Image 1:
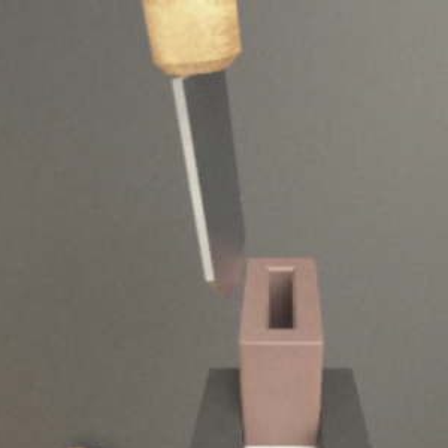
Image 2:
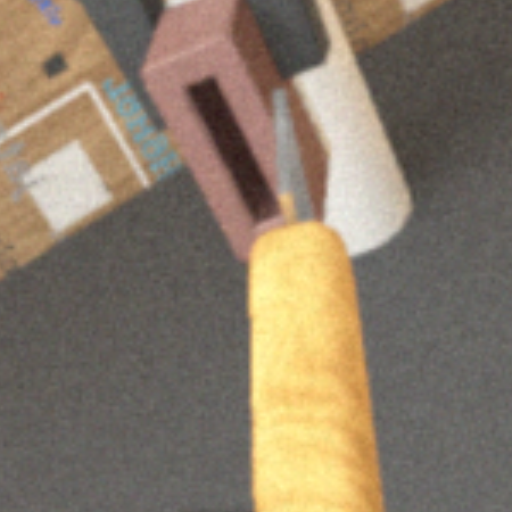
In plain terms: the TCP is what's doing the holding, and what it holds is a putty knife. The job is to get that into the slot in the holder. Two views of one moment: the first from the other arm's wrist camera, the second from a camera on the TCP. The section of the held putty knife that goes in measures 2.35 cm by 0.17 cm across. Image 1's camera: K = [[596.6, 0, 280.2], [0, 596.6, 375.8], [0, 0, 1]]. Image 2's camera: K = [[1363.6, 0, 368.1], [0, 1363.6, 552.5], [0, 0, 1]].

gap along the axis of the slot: 1 mm
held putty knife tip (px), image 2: x=292, y=136
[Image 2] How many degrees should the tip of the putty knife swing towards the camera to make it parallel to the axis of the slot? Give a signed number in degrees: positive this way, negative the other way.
+1
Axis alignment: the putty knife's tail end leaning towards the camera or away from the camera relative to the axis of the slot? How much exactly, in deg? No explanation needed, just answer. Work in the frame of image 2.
towards, 1°
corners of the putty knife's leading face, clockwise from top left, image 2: x=283, y=109, x=288, y=108, x=301, y=163, x=296, y=164
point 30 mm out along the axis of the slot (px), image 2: x=218, y=240
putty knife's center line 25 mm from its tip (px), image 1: x=215, y=176
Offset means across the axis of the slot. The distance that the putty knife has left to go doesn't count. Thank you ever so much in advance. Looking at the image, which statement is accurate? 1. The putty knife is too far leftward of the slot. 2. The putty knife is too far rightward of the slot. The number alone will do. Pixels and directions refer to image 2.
2
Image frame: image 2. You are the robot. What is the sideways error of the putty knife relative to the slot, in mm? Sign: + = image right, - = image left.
+9 mm
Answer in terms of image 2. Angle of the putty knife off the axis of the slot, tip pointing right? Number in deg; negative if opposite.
-5
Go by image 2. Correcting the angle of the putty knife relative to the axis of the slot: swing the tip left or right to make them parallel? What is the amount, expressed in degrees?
right, 5°
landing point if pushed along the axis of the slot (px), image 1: x=232, y=294
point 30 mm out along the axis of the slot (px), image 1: x=280, y=157
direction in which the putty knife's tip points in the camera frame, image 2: [-0.07, -0.66, 0.75]
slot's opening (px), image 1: x=280, y=295
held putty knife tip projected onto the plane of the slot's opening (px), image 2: x=293, y=134
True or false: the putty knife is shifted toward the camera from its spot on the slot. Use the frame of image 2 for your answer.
True
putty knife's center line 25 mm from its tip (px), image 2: x=297, y=205
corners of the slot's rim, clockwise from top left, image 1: x=269, y=268, x=291, y=268, x=293, y=327, x=267, y=327
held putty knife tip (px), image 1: x=232, y=290
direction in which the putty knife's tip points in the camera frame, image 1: [0.09, 0.82, 0.56]
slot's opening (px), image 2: x=235, y=155
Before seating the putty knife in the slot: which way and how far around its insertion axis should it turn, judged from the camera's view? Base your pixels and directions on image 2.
counterclockwise 12°
